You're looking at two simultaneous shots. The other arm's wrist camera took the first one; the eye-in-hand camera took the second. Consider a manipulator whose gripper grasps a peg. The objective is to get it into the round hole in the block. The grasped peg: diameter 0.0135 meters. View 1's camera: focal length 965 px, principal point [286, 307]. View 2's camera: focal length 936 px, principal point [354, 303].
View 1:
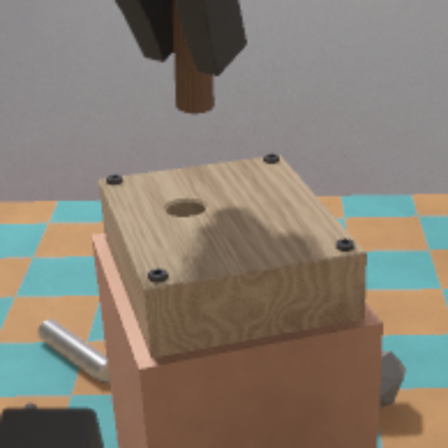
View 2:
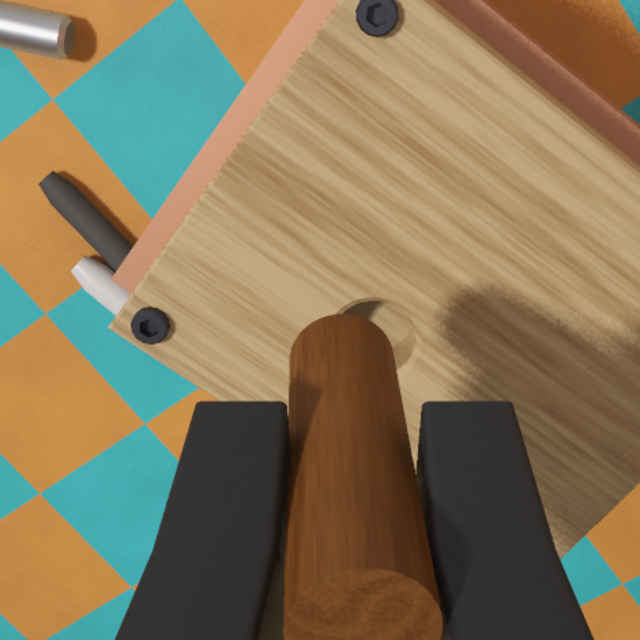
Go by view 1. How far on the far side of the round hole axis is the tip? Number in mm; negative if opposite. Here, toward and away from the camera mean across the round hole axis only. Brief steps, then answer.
View 1: tip at [195, 105], round hole at [185, 207]
View 2: tip at [341, 360], round hole at [373, 341]
Let g be the gap along the axis, d the offset away from view 1's camera, and s the offset to the right in view 1
s ≈ 5.7 mm
In view 1 it looks 35.3 mm out along the axis: 0.91 g + 0.41 d = 35.3
In view 2 it looks 2.6 mm out along the axis: 0.42 g - 0.66 d - 0.62 s = 2.6
Solving: g = 33.4 mm, d = 12.0 mm
So: 12.0
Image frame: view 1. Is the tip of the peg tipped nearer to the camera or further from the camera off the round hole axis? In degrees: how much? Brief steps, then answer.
If it were straight, the peg would be seen about 71° from end-on
It's seen about 66° from end-on
Its back end leans 71 - 66 = 5° nearer to the camera, so its tip points further from the camera
So: Further, 5°
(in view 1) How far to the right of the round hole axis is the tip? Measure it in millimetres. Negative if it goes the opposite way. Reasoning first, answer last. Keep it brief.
Tip at [195, 105], round hole at [185, 207]
Gap along the axis ≈ 33.3 mm
Pushed straight in, it lands at [200, 193]
Its miss has a component of 15.8 px to the right
Scale that way ≈ 2.76 px/mm
Offset = 15.8 / 2.76 = 5.7 mm
So: 5.7
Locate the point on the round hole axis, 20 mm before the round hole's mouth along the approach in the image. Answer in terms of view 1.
[181, 154]
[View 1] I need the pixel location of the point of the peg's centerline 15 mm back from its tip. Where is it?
[194, 64]
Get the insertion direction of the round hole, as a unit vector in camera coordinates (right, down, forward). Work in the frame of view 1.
[0.01, 0.86, 0.51]
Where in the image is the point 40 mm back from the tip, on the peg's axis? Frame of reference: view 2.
[358, 574]
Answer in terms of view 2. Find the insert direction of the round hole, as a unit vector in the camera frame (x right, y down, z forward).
[0.04, -0.38, 0.92]
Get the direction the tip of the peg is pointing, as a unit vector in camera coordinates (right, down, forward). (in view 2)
[-0.05, -0.43, 0.90]
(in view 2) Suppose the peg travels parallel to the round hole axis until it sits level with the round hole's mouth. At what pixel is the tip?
[352, 270]
